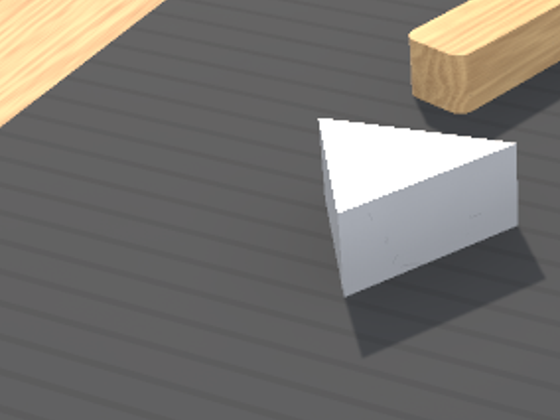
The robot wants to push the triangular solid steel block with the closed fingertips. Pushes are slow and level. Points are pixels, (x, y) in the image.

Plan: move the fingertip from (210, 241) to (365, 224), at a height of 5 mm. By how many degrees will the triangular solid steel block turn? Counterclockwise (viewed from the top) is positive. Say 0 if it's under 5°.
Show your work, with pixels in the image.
In the image, it goes mostly right.
The center of mass is at (393, 198). Projected to the push's height, it's at (394, 221).
The push's line passes through the center of mass.
Pushing right, through the center of mass, slides it with almost no turn.
Answer: 0
